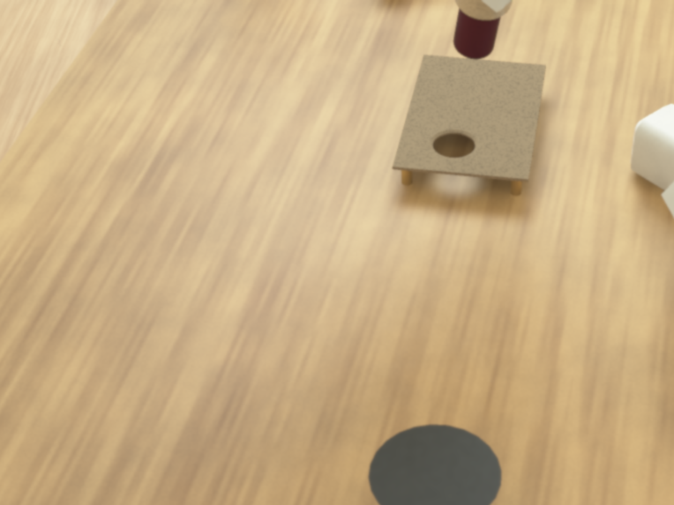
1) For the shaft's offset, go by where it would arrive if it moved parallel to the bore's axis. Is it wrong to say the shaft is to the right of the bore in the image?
No
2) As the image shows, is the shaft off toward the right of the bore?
Yes
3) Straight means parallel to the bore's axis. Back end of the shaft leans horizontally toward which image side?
Right
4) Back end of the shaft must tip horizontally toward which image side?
Left
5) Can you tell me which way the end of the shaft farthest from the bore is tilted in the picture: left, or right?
Right
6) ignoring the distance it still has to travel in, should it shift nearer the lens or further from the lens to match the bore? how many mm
nearer the lens, 14.1 mm
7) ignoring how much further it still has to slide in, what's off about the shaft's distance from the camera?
it's too far
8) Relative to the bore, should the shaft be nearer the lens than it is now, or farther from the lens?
Nearer
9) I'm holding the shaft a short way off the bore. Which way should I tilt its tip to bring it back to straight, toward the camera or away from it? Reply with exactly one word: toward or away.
toward
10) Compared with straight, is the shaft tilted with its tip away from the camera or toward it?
It's tilted with its tip away from the camera.
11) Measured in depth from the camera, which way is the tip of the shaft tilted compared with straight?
Away from the camera
